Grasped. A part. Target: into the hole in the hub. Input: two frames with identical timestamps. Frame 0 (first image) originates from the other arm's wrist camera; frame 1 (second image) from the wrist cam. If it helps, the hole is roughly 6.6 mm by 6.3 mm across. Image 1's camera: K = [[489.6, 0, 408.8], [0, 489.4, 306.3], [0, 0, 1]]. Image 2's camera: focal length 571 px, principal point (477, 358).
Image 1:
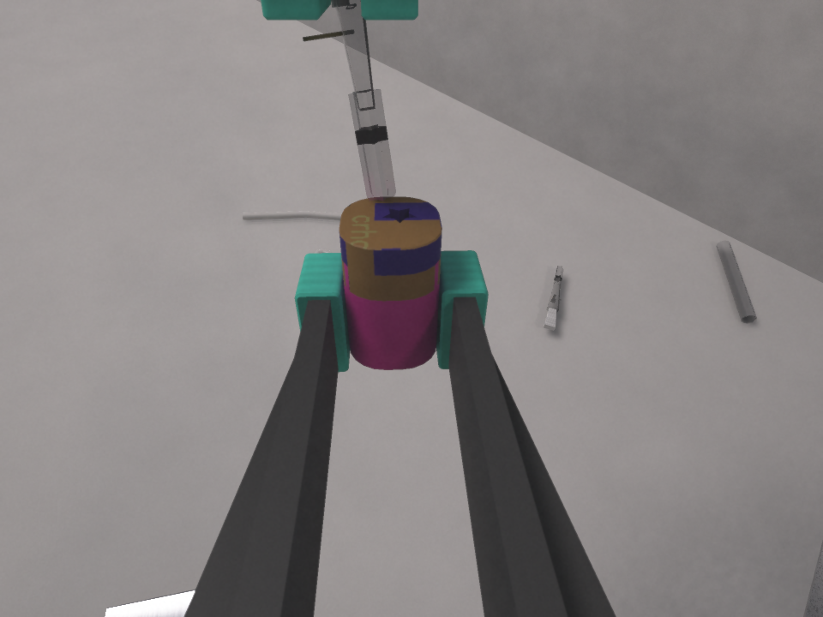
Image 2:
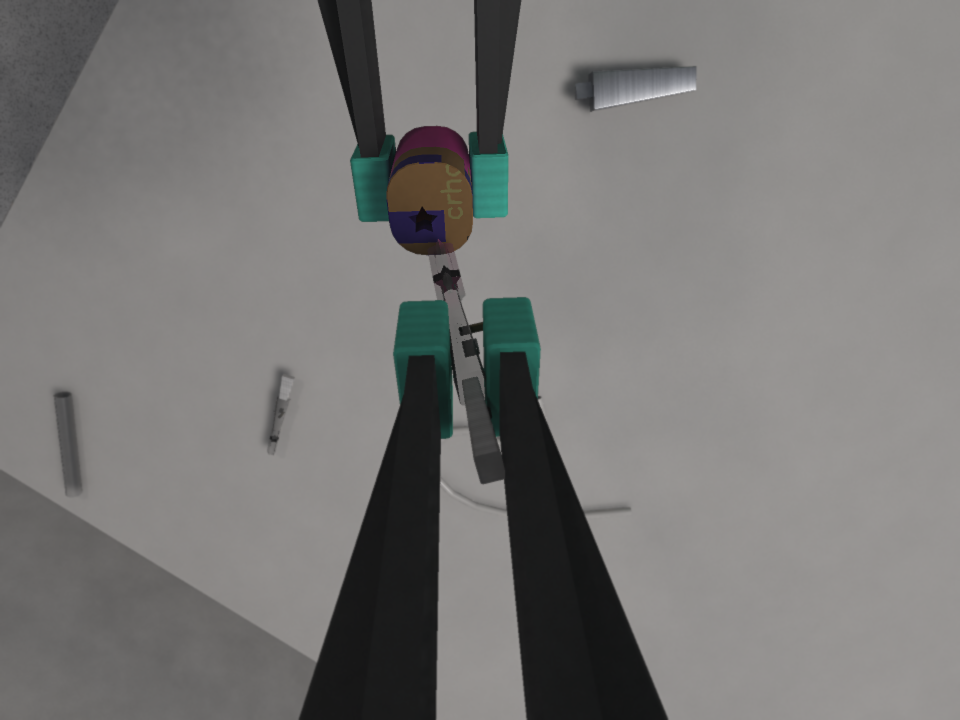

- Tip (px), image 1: (381, 197)
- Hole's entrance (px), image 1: (399, 214)
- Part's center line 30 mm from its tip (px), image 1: (353, 27)
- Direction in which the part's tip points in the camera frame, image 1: [0.13, 0.86, 0.48]
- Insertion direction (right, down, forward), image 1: [0.00, 0.80, 0.60]
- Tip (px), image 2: (440, 248)
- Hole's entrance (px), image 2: (423, 220)
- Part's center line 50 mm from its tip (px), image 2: (477, 412)
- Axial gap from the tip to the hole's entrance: 0.7 mm
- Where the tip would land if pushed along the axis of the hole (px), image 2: (440, 247)
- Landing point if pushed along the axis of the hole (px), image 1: (381, 200)
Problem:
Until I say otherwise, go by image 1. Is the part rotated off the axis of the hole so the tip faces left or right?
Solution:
Right
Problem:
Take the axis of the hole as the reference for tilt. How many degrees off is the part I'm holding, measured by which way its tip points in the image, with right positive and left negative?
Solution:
7.6°
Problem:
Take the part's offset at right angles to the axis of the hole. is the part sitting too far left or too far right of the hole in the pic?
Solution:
too far left
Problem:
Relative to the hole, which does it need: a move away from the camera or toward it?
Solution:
toward
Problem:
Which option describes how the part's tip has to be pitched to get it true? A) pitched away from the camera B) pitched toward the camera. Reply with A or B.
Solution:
A
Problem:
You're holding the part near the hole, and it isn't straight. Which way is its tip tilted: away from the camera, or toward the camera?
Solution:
toward
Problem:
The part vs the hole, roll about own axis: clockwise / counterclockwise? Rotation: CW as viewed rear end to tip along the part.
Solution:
Counterclockwise
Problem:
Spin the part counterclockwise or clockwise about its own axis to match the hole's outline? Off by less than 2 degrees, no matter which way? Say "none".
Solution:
Clockwise
